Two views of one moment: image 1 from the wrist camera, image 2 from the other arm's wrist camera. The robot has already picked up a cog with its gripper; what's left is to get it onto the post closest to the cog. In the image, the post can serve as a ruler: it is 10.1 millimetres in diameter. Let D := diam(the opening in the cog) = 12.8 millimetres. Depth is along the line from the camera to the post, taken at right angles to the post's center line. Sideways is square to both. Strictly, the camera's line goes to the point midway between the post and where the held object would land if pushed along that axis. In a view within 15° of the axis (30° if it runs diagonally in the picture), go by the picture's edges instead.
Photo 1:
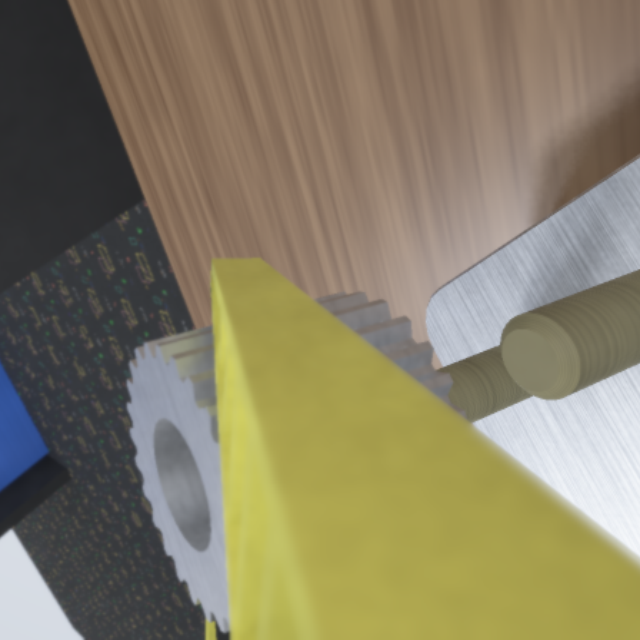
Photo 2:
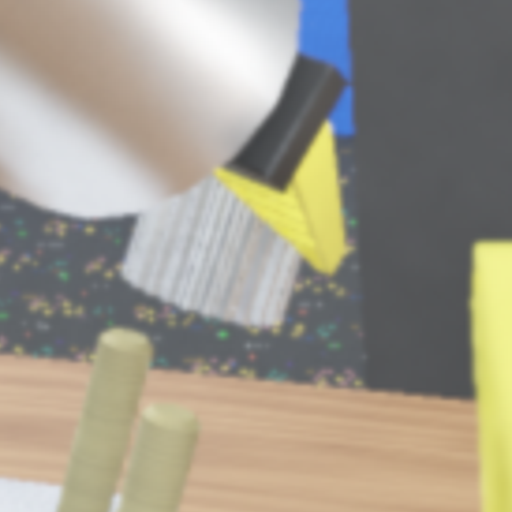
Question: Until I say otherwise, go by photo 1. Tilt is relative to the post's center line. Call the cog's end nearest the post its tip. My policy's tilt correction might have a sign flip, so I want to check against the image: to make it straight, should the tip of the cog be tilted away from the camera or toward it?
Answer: The tip should be tilted away from the camera.

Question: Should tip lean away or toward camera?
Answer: away

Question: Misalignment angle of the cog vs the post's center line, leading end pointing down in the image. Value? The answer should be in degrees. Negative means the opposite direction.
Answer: 3

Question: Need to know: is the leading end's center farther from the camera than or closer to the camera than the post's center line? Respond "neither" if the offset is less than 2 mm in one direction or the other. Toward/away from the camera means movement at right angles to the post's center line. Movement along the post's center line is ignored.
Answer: Farther

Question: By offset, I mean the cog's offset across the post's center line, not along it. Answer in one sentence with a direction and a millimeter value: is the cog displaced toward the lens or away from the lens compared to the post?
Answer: It is displaced 3 mm away from the lens.
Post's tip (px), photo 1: x=529, y=360
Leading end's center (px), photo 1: x=375, y=418
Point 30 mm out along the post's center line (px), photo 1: x=310, y=451
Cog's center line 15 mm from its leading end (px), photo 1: x=251, y=460
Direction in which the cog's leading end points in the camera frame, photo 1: [0.92, -0.22, 0.34]
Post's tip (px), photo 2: x=173, y=411
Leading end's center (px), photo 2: x=202, y=295
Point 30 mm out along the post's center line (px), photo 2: x=219, y=240
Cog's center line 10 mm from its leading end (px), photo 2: x=220, y=239
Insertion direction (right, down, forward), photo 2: [-0.27, 0.94, 0.19]
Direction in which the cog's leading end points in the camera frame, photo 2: [-0.31, 0.94, 0.15]
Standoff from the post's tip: 19 mm
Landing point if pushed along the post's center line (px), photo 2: x=172, y=404
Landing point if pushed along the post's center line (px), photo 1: x=506, y=364

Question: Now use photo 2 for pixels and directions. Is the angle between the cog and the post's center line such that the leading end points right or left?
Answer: Left

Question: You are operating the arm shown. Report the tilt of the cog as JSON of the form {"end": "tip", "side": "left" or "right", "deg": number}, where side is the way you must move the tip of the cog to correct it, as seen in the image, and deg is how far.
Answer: {"end": "tip", "side": "right", "deg": 3}
